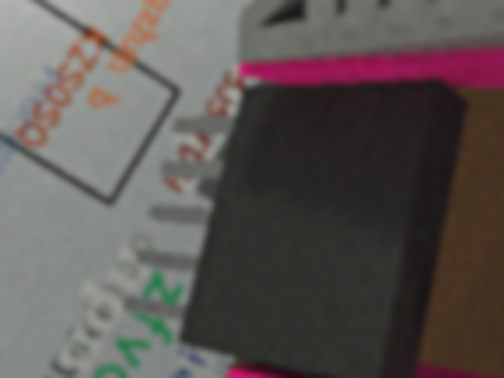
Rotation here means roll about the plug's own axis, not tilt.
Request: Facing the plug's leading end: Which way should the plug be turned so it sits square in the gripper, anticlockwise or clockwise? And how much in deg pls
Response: 18.2 degrees clockwise

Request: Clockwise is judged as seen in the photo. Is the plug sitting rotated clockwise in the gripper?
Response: yes
